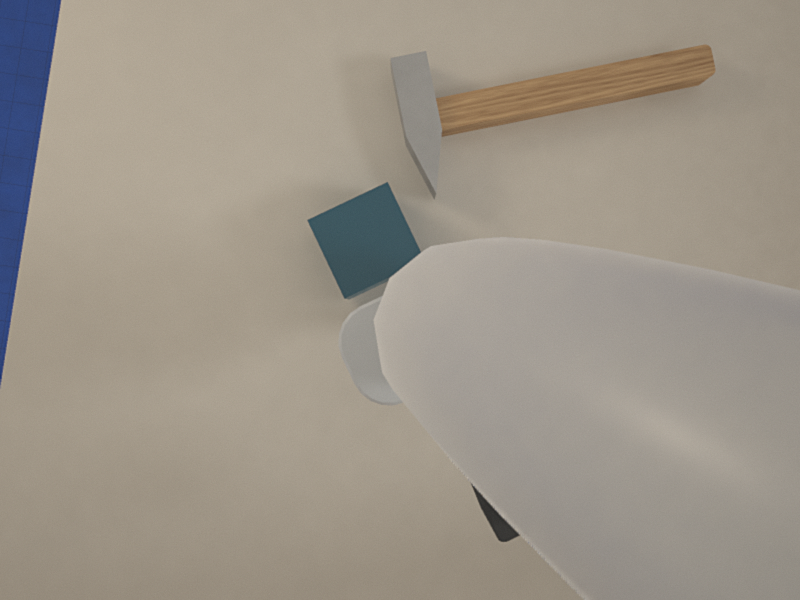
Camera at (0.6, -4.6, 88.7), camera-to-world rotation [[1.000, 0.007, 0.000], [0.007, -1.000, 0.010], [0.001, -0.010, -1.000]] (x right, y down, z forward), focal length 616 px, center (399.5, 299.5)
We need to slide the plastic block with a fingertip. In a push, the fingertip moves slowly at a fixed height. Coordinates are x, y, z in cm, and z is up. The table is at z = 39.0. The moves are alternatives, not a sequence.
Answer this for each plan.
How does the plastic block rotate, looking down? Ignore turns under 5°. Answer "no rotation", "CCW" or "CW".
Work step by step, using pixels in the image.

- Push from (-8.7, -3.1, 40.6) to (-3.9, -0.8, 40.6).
Center of mass: (367, 243)
Path: (281, 285) to (342, 256)
The line of the push goes through the center of mass.
That leaves almost no lever to turn it.
Answer: no rotation

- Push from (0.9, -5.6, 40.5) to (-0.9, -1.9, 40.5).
Center of mass: (367, 243)
Path: (403, 319) to (380, 270)
The line of the push goes through the center of mass.
That leaves almost no lever to turn it.
Answer: no rotation

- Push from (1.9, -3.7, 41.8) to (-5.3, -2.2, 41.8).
Center of mass: (367, 243)
Path: (417, 293) to (323, 273)
Looking along the push, its line passes 3.0 cm left of the center of mass.
Pushing on the left turns it clockwise.
Answer: CW

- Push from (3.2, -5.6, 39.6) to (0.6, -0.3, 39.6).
Center of mass: (367, 243)
Path: (432, 318) to (400, 251)
Looking along the push, its line passes 2.1 cm right of the center of mass.
Pushing on the right turns it counterclockwise.
Answer: CCW

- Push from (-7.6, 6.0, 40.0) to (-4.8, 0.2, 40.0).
Center of mass: (367, 243)
Path: (297, 171) to (332, 244)
Looking along the push, its line passes 2.6 cm right of the center of mass.
Pushing on the right turns it counterclockwise.
Answer: CCW

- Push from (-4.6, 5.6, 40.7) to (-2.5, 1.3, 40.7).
Center of mass: (367, 243)
Path: (334, 174) to (360, 230)
The line of the push goes through the center of mass.
That leaves almost no lever to turn it.
Answer: no rotation
